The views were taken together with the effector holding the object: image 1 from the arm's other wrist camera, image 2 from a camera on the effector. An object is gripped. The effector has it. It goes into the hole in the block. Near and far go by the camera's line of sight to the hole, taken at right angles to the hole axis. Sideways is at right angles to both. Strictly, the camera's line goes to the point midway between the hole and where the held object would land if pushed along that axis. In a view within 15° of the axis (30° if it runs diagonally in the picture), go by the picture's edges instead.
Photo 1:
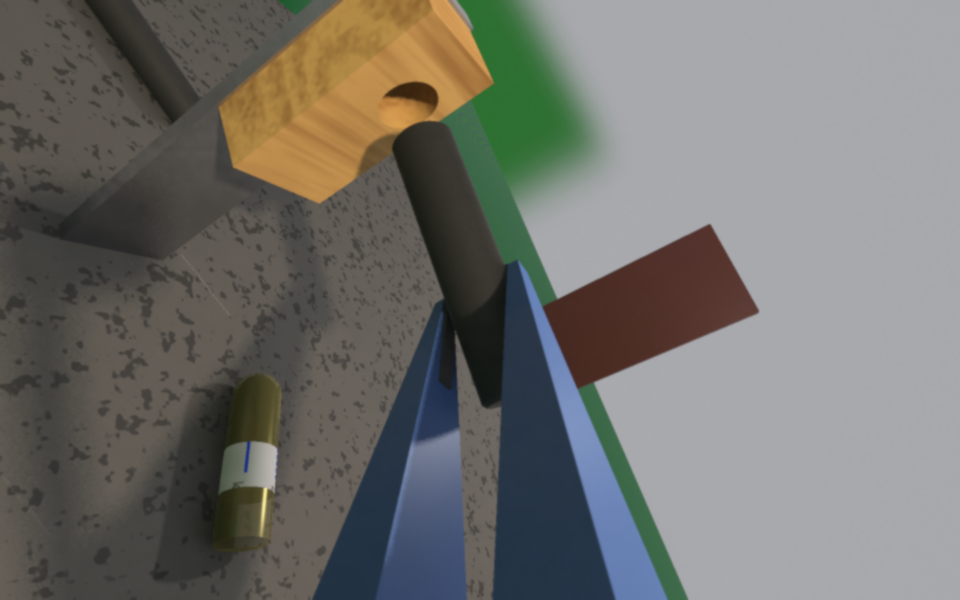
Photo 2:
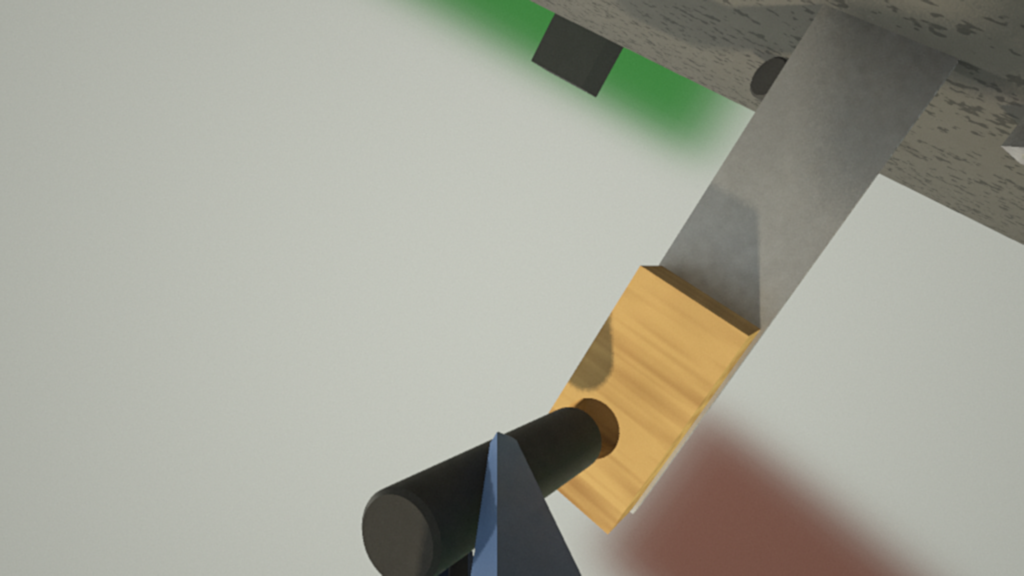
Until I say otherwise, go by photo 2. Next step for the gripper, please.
It's lined up and straight, so guide it straight in.
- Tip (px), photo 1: (421, 140)
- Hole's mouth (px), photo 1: (408, 105)
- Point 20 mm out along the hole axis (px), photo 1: (425, 149)
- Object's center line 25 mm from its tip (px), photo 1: (443, 197)
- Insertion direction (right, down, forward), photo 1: [-0.34, -0.89, 0.30]
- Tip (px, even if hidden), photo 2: (573, 437)
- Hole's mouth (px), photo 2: (590, 428)
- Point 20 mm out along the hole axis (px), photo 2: (568, 441)
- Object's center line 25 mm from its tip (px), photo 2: (542, 455)
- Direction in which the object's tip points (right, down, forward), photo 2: [0.48, -0.04, 0.88]
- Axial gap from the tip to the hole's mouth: 15.6 mm
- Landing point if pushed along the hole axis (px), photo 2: (589, 427)
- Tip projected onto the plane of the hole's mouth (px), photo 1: (408, 106)
